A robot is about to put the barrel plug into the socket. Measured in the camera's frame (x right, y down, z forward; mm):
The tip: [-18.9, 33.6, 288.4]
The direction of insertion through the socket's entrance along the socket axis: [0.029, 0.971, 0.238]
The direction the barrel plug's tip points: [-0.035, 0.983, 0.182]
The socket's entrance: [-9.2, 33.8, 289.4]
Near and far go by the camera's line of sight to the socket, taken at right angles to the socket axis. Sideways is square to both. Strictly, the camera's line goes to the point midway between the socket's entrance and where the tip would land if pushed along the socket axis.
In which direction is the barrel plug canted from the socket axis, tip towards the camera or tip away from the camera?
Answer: towards

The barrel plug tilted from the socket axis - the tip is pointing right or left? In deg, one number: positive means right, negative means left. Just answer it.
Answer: -4

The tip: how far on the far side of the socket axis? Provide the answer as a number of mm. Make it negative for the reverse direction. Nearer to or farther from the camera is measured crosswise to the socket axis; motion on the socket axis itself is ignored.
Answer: 0

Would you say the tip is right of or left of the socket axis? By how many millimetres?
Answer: left, 10 mm
